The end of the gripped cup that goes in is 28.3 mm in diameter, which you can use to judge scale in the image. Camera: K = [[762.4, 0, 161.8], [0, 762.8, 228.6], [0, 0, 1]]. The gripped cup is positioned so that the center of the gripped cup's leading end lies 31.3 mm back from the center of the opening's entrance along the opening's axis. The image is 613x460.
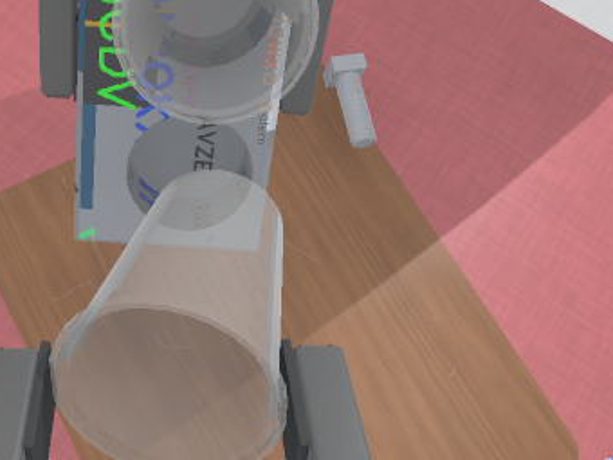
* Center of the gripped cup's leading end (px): (216, 227)
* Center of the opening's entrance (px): (189, 174)
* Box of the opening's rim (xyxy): [126, 113, 253, 230]
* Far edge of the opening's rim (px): (196, 230)
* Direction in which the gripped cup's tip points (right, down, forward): [0.23, -0.55, 0.80]
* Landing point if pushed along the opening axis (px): (208, 170)
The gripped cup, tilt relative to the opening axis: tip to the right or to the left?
Right
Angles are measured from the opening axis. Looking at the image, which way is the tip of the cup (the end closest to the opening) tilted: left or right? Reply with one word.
right
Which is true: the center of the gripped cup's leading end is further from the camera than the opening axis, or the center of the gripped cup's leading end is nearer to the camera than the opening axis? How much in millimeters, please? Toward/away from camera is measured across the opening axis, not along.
Nearer, 0.3 mm
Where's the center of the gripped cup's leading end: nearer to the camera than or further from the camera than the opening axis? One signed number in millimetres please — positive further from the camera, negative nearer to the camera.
-0.3
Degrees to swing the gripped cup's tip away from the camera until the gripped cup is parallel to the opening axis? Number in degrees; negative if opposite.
5.9
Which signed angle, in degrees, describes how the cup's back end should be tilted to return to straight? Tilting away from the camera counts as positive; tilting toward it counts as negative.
-5.9°
